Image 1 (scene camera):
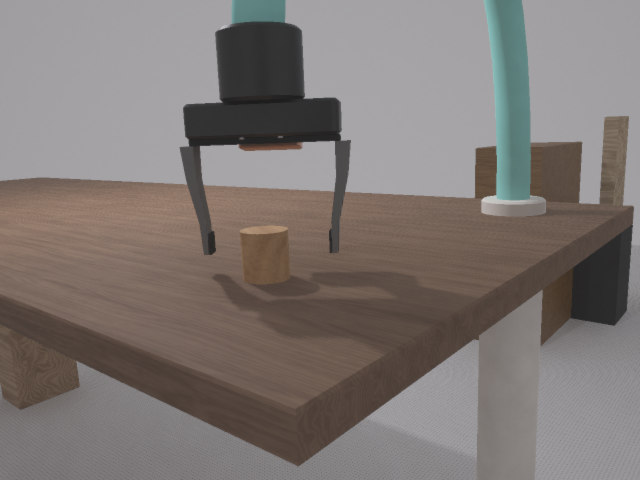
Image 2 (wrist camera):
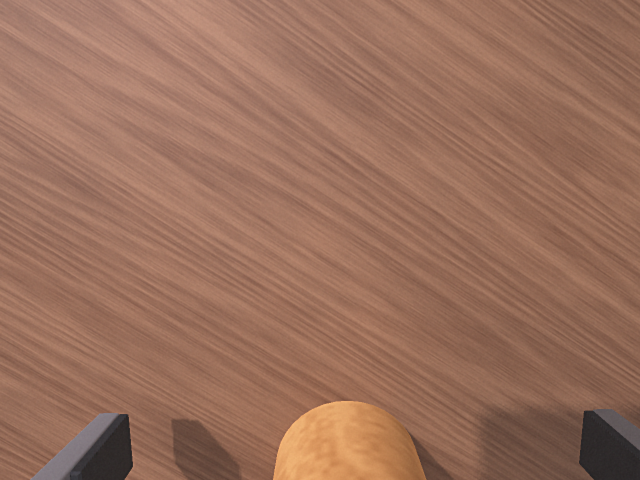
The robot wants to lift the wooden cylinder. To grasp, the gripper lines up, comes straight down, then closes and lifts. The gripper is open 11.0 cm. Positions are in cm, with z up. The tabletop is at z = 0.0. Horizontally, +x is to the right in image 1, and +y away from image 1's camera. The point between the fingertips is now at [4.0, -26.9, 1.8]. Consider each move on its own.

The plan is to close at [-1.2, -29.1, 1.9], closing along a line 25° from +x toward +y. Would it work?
No.

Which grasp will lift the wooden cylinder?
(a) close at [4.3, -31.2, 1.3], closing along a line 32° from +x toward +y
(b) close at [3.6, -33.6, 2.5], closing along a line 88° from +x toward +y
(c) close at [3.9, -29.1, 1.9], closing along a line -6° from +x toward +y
(c)

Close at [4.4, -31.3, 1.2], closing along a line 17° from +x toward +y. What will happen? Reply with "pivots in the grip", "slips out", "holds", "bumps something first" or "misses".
slips out

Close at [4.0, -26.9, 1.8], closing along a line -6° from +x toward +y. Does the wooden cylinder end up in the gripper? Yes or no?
No

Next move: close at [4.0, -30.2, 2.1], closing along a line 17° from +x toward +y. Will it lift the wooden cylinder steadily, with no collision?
Yes

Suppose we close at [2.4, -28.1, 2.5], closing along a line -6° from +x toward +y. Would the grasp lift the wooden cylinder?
Yes

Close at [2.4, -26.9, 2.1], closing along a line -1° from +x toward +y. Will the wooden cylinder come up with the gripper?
No.

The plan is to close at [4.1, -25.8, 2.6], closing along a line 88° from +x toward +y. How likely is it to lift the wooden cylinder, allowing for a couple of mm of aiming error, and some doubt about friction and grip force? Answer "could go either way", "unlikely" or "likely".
could go either way
